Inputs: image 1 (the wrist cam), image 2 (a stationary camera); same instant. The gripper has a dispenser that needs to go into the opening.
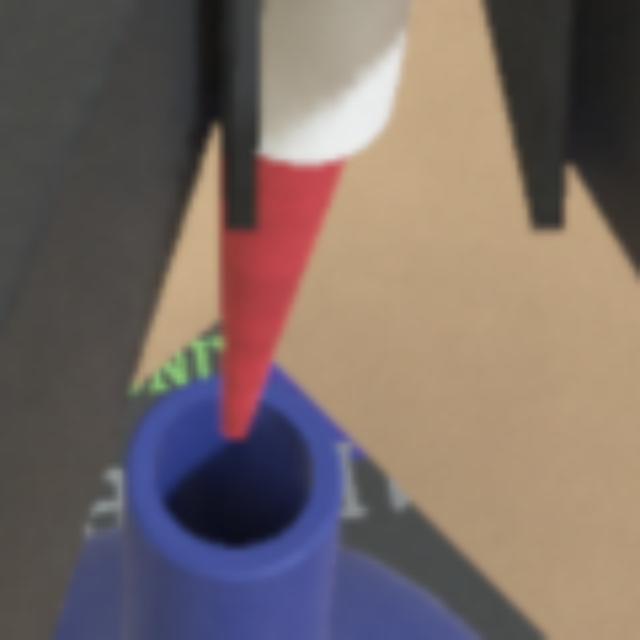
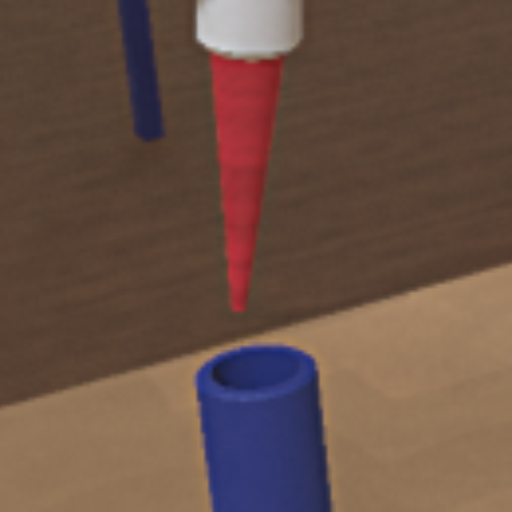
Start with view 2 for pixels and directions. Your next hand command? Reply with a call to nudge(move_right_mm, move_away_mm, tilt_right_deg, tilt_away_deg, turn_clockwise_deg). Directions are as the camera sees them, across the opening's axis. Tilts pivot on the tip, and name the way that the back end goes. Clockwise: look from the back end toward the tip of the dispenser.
nudge(1.0, 0.0, -8, 3, 0)
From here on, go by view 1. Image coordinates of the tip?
(233, 426)
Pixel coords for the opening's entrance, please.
(233, 470)
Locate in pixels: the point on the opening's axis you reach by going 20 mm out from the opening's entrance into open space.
(244, 289)
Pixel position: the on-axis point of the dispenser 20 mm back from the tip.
(274, 195)
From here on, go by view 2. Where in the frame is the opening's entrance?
(255, 369)
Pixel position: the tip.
(238, 307)
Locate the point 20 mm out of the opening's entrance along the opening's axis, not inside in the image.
(234, 186)
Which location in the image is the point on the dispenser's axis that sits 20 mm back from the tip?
(245, 122)
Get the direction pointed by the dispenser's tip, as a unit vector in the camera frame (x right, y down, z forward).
[-0.05, 0.92, 0.39]
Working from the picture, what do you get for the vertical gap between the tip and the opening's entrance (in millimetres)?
7
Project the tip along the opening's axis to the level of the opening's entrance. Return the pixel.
(246, 370)
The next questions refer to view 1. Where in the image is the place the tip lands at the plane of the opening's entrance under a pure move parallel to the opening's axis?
(229, 486)
